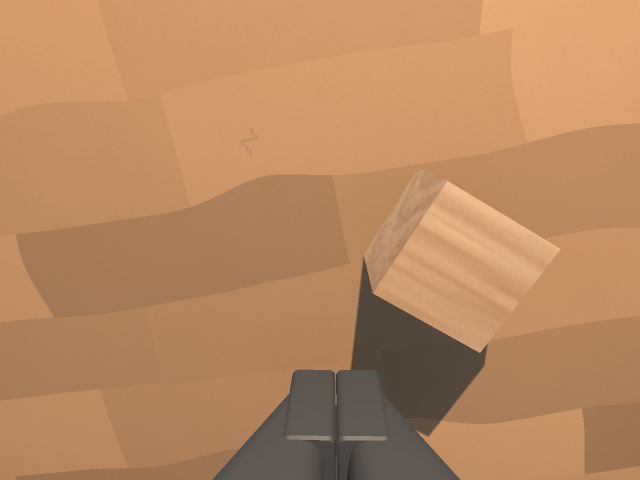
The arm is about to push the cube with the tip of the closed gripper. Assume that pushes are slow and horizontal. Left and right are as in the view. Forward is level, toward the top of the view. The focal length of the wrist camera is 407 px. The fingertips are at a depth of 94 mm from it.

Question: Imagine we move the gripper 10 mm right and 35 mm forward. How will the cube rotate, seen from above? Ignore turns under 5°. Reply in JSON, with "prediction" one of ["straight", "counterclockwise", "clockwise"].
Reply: {"prediction": "clockwise"}
